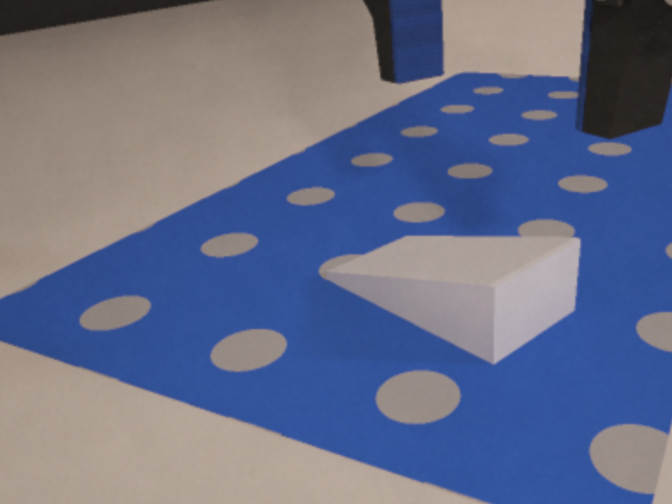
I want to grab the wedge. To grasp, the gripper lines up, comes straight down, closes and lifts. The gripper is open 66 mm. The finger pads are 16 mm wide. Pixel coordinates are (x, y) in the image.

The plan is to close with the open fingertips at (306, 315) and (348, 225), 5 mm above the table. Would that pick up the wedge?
No
